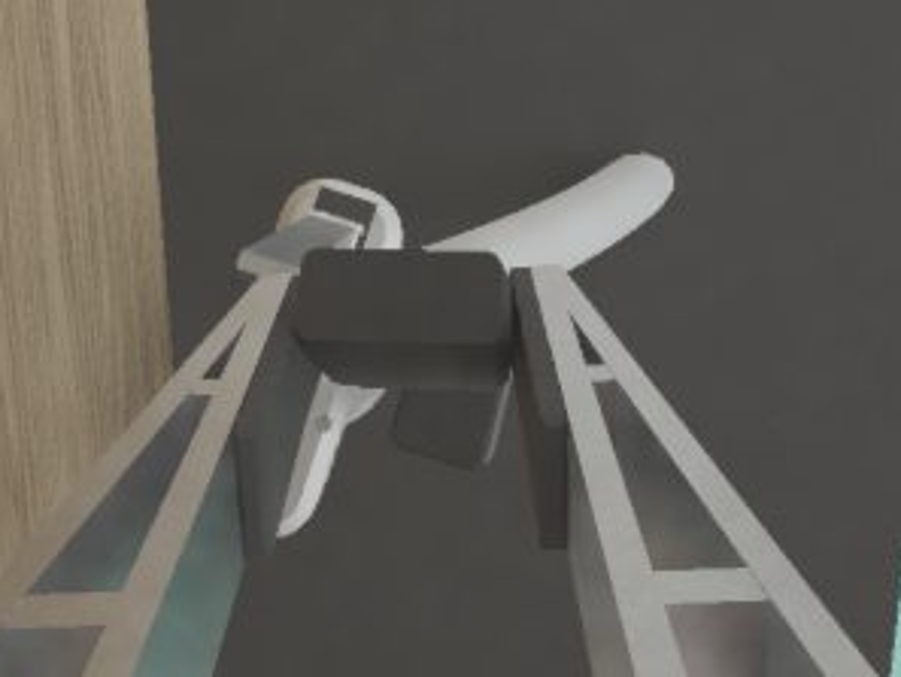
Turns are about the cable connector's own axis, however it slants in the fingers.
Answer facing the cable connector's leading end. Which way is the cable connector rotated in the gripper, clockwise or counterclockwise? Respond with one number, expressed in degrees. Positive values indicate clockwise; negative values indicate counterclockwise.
-4
